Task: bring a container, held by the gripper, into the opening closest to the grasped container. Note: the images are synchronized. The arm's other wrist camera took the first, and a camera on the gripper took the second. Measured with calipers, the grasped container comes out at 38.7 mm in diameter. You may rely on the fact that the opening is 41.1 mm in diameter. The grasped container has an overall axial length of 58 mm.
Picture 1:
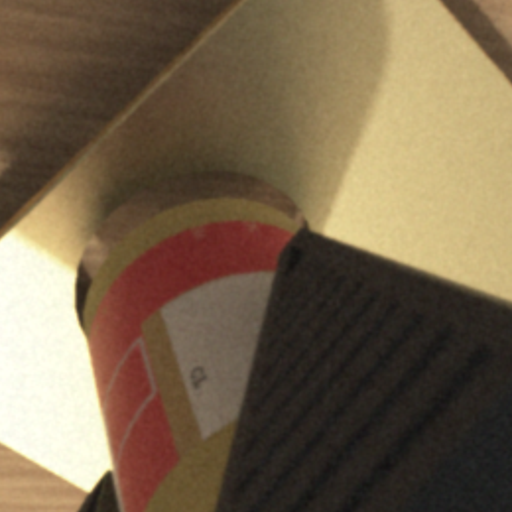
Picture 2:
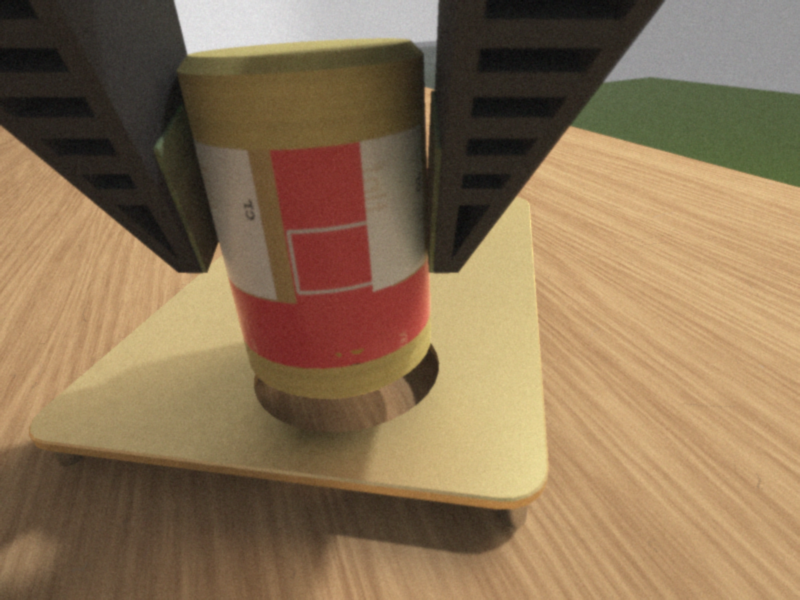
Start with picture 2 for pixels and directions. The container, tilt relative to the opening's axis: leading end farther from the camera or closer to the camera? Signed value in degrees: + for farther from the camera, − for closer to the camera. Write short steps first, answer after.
Leading end at (341, 345)
50 mm back along its center line: (309, 99)
If it were straight, that would be at (308, 99)
The difference has a component of 0.1 px closer to the camera
At about 0.85 px/mm, that's 0.1 / 0.85 = 0.1 mm
Its tail end leans asin(0.1 / 50) = 0° that way
Final answer: 0

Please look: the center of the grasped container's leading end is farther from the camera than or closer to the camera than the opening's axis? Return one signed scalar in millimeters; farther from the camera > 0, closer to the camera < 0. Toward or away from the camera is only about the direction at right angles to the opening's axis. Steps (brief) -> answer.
Picture 2: leading end at (341, 345), opening at (347, 365)
Picture 1: leading end at (204, 298), opening at (198, 281)
Let g be the gap along the axis, d the offset away from picture 2's camera, and s the offset to the right in picture 2
s ≈ -0.7 mm
In picture 2 it looks 4.5 mm out along the axis: 0.8 g + 0.6 d = 4.5
In picture 1 it looks -0.3 mm across the axis (right is positive): 0.72 d - 0.69 s = -0.3
Solving: g = 6.4 mm, d = -1.1 mm
Final answer: -1.1
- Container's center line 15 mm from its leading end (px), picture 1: (228, 358)
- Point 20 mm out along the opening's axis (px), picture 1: (229, 357)
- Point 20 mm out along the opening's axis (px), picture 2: (337, 287)
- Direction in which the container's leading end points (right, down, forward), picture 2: [0.05, 0.87, 0.50]
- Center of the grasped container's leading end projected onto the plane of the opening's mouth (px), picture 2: (344, 368)
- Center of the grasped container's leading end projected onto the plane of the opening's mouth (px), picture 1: (195, 276)
